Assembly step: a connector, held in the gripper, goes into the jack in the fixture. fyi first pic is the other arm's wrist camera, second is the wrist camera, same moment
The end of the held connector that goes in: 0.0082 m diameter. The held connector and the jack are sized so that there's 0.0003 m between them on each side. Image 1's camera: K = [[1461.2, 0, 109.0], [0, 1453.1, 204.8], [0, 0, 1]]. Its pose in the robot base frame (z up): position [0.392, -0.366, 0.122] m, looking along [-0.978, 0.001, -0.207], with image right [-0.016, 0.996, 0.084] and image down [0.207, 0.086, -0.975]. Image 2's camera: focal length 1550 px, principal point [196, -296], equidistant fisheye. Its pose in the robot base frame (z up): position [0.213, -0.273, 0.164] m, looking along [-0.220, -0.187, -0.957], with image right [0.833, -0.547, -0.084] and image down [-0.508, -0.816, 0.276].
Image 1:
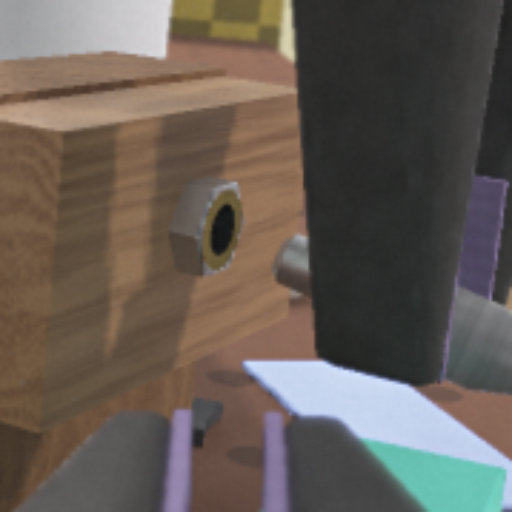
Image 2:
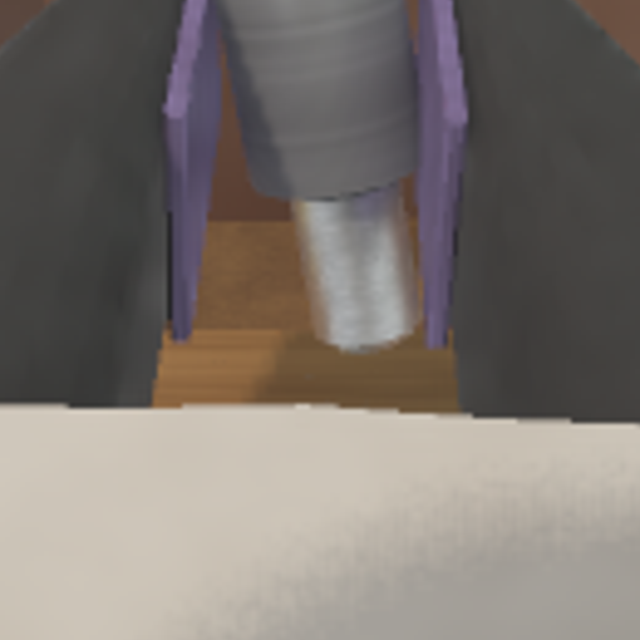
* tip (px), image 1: [279, 255]
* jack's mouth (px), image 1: [222, 229]
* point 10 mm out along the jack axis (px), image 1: [278, 241]
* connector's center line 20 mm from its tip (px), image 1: [401, 310]
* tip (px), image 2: [371, 337]
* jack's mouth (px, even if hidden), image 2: [256, 469]
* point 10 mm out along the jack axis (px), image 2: [253, 379]
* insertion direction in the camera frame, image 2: [0.05, 0.96, 0.27]
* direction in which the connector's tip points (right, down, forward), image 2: [0.19, 0.98, 0.00]
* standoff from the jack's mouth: 14 mm
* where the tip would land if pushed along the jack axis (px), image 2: [368, 471]
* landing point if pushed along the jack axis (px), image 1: [196, 237]
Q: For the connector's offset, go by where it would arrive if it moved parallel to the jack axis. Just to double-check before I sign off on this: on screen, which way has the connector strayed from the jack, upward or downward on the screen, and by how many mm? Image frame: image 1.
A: Downward, 2 mm
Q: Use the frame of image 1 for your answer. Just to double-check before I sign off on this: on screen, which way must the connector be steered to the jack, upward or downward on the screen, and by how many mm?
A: Upward, 2 mm
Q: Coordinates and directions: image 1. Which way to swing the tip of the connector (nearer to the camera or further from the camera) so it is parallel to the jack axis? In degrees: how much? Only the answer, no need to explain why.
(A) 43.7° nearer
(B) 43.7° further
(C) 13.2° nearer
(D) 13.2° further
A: D
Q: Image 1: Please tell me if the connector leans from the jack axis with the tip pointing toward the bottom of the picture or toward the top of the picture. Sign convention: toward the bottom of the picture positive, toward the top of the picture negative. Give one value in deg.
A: -12.2
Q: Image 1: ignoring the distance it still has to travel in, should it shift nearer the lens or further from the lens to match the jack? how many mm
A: further from the lens, 9 mm
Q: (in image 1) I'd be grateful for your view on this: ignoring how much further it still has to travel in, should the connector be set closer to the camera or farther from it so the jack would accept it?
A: farther
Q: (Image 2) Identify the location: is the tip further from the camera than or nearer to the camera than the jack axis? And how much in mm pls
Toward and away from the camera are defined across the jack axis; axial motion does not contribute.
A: 0 mm
